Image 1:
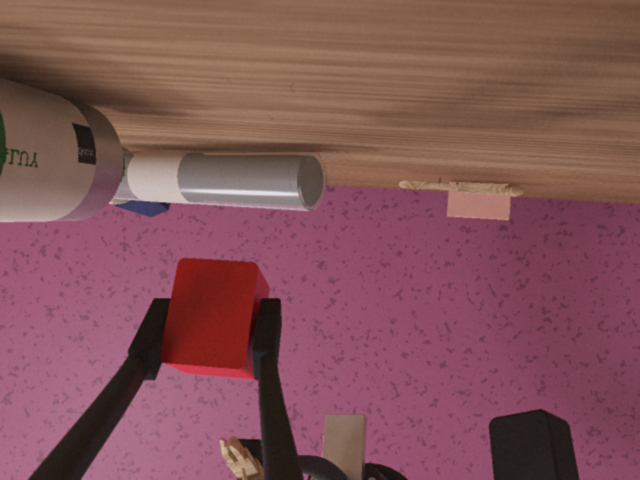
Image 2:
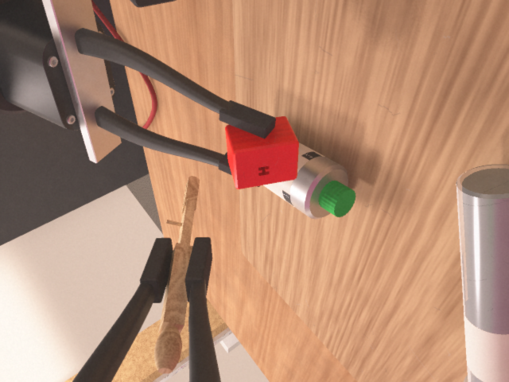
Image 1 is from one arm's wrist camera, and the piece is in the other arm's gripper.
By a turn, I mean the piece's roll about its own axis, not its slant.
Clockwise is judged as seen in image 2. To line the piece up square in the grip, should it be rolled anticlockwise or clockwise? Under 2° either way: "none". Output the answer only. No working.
Anticlockwise
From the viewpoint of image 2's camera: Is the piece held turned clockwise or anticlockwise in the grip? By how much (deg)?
21.4° clockwise
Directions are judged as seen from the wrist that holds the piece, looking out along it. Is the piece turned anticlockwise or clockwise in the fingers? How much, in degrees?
21.4° clockwise
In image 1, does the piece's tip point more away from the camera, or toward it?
Toward
